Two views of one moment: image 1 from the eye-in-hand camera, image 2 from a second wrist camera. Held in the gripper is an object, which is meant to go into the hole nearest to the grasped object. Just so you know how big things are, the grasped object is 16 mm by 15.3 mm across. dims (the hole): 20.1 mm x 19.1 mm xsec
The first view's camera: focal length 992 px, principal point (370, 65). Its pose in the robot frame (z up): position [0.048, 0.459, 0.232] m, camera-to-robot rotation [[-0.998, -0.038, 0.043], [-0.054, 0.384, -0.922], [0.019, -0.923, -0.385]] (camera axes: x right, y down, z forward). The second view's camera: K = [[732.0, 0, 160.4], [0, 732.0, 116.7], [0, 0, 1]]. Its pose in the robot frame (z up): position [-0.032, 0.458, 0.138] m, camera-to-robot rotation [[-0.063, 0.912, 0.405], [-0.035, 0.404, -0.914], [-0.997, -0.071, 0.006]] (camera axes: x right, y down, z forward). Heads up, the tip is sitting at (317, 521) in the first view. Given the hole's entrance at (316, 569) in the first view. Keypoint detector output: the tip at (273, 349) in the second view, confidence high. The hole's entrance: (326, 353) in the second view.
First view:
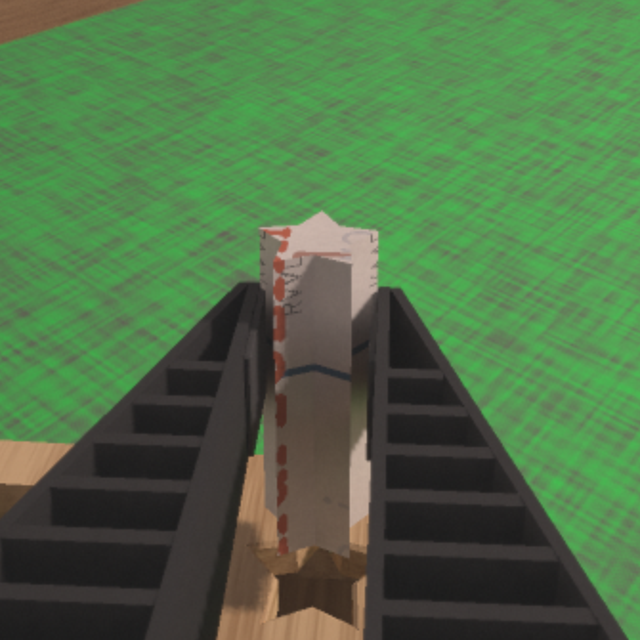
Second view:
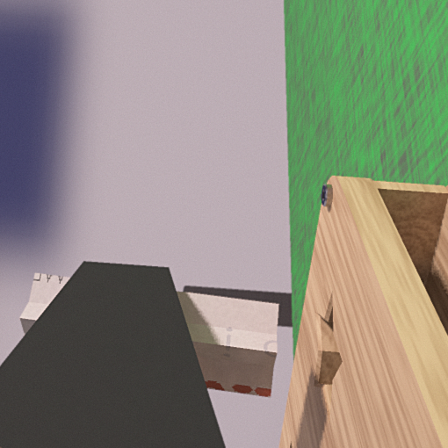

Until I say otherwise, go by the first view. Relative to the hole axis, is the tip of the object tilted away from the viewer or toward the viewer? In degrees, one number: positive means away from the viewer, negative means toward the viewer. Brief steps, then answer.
Tip at (317, 521)
30 mm back along its center line: (317, 339)
If it were straight, that would be at (317, 353)
The difference has a component of 14.7 px away from the viewer
At about 4.8 px/mm, that's 14.7 / 4.8 = 3.1 mm
Its rear end leans asin(3.1 / 30) = 6° that way, so its tip points toward the viewer
Final answer: -6
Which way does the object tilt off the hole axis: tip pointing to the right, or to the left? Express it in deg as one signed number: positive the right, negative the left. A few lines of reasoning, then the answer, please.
Tip at (317, 521)
30 mm back along its center line: (317, 339)
If it were straight, that would be at (317, 353)
The difference has a component of 0.1 px to the right
At about 7.43 px/mm, that's 0.1 / 7.43 = 0.0 mm
Its rear end leans asin(0.0 / 30) = 0° that way
Final answer: 0
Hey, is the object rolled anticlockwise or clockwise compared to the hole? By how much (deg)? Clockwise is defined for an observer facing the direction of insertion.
1° anticlockwise
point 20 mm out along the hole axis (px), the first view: (315, 465)
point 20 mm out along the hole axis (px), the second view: (216, 345)
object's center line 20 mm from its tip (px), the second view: (164, 334)
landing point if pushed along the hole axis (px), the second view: (326, 353)
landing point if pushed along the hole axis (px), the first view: (317, 569)
